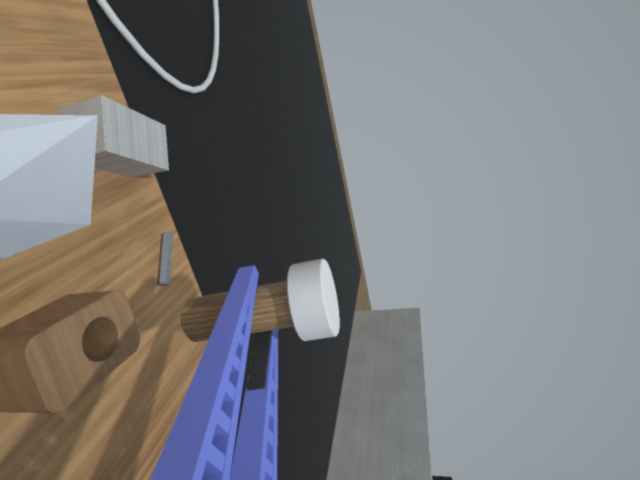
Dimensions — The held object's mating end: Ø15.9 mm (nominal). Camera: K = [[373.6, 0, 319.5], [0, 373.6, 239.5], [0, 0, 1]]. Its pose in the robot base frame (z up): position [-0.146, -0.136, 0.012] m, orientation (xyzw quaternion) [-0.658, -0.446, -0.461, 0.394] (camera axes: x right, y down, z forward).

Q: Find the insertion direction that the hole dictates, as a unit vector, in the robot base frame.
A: [0.00, 0.00, -1.00]
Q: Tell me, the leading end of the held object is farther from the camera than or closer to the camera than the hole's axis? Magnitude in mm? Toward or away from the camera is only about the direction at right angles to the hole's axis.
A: 3.5 mm farther
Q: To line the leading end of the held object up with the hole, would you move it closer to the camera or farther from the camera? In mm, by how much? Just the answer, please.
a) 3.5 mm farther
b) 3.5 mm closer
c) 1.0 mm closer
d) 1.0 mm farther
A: b
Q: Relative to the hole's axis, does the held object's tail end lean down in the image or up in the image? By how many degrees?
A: 6 degrees up
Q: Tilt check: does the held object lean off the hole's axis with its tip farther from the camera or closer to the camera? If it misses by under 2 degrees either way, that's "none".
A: closer
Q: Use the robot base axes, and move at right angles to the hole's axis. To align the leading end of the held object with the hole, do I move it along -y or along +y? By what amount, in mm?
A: 5.4 mm -y
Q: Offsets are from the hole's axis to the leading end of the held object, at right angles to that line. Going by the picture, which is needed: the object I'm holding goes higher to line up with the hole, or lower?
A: lower
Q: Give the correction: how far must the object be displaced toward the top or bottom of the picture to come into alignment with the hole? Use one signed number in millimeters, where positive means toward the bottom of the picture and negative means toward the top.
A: +5.1 mm
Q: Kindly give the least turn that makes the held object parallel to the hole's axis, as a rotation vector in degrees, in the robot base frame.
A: [7, 3, 0]
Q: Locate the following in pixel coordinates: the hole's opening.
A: (102, 339)
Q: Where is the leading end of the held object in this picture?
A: (190, 320)
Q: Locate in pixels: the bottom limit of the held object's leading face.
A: (191, 338)
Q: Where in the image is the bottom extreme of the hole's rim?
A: (100, 361)
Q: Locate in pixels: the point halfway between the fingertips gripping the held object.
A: (259, 290)
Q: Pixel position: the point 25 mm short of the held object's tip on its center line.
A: (254, 309)
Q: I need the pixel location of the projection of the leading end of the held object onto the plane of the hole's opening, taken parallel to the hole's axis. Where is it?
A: (110, 325)
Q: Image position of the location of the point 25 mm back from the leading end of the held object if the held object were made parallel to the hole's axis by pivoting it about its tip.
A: (252, 317)
